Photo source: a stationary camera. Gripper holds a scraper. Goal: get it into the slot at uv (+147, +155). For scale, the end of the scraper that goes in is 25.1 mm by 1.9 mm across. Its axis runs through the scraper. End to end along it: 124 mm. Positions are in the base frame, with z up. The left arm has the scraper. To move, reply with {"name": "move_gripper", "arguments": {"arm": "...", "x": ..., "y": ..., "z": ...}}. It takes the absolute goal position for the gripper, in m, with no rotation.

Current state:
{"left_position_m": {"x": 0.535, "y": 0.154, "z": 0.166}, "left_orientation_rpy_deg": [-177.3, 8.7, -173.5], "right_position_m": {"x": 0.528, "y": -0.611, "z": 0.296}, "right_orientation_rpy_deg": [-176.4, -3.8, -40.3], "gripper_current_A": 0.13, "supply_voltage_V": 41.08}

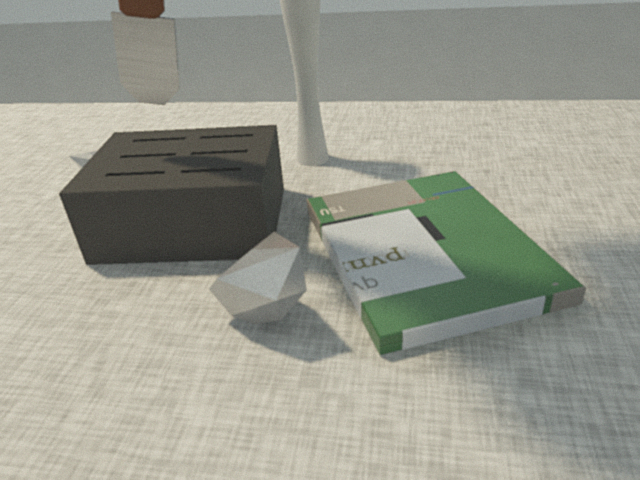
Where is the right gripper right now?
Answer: {"x": 0.528, "y": -0.611, "z": 0.296}

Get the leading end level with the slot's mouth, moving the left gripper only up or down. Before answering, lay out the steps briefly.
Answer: Now at {"x": 0.535, "y": 0.154, "z": 0.166}
Move by {"x": 0.000, "y": 0.000, "z": -0.023}
x: 0.535 + 0.000 = 0.535
y: 0.154 + 0.000 = 0.154
z: 0.166 - 0.023 = 0.143
Answer: {"name": "move_gripper", "arguments": {"arm": "left", "x": 0.535, "y": 0.154, "z": 0.143}}
